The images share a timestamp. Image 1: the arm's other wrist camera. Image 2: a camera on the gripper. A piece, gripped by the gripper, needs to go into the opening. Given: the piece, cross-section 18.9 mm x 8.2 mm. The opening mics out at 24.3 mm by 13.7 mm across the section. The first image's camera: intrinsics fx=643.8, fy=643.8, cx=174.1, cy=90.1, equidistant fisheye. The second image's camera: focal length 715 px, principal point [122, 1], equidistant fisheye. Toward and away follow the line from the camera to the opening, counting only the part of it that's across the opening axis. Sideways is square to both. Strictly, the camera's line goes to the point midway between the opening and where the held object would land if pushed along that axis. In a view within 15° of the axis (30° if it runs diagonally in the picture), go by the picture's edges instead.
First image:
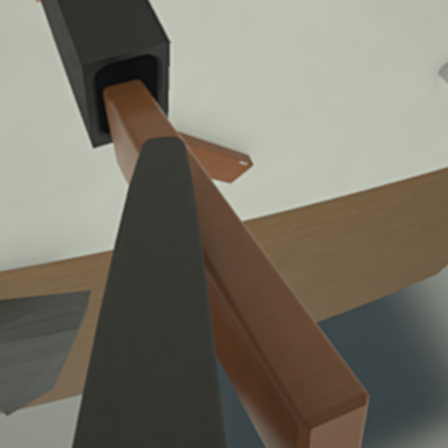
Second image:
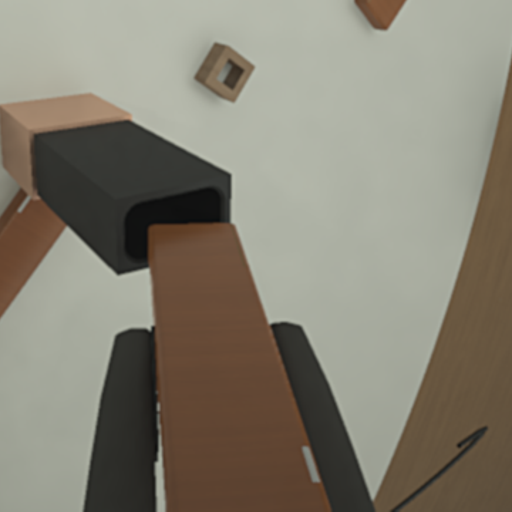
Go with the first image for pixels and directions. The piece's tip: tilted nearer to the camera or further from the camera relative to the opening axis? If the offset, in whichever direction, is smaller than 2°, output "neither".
Further
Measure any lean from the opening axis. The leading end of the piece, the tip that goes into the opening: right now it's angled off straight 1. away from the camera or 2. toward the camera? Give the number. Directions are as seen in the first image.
1
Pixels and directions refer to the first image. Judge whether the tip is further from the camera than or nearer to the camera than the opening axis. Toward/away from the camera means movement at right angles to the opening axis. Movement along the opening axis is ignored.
Further
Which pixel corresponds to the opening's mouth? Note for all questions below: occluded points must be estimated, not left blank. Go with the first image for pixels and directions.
[128, 98]
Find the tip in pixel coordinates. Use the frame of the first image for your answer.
[128, 122]
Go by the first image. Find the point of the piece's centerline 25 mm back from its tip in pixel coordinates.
[164, 183]
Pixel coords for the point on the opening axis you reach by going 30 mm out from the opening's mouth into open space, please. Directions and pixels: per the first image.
[180, 217]
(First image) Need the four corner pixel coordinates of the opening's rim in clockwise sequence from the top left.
[93, 70], [159, 52], [158, 123], [102, 140]
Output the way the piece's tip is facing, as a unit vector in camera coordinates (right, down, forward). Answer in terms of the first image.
[-0.32, -0.39, 0.86]
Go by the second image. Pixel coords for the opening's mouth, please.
[176, 224]
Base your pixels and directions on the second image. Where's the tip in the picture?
[191, 239]
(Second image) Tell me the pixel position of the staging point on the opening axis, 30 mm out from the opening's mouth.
[255, 279]
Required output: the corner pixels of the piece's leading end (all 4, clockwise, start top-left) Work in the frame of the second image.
[152, 227], [231, 225], [230, 250], [152, 252]
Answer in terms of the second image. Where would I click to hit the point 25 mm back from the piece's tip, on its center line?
[203, 298]
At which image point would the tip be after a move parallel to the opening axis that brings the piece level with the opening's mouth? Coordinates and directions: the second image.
[180, 231]
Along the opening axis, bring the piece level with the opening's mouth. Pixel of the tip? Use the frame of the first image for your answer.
[120, 104]
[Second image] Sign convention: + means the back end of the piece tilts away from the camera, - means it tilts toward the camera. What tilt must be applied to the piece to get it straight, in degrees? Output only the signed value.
+19
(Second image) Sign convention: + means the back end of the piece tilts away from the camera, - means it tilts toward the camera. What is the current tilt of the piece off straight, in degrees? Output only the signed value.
-19
